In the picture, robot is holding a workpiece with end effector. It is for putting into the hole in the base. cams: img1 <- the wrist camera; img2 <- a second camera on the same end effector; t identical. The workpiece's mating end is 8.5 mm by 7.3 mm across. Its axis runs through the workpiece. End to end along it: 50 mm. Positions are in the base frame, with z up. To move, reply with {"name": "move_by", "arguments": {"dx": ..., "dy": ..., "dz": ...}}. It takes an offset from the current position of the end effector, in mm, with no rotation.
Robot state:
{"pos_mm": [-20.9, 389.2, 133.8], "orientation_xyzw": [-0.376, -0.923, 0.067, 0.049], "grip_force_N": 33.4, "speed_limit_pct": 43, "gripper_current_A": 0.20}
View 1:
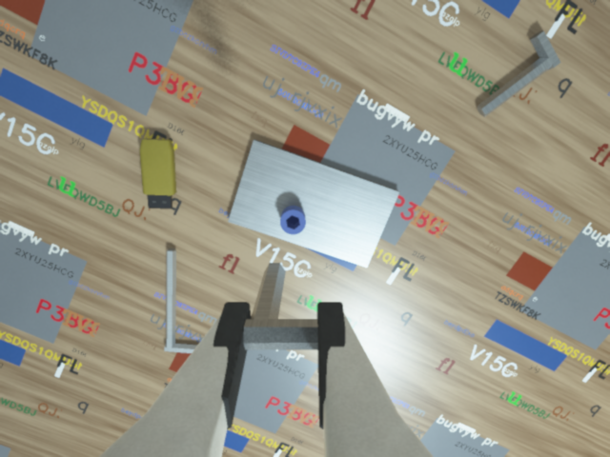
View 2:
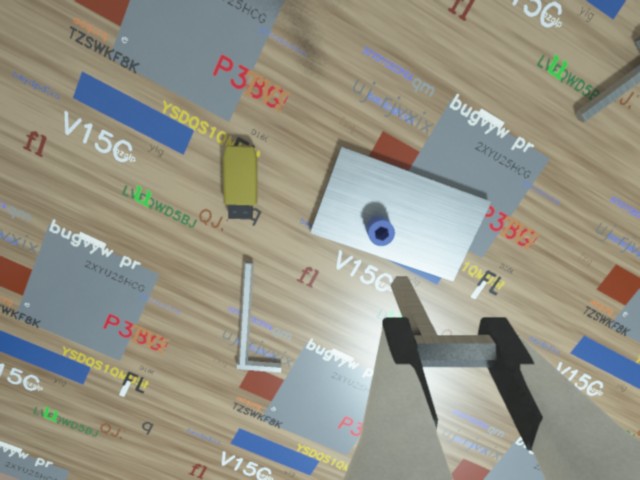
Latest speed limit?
43%
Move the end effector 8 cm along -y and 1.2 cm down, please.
{"name": "move_by", "arguments": {"dx": 0.0, "dy": -80.0, "dz": -12.0}}
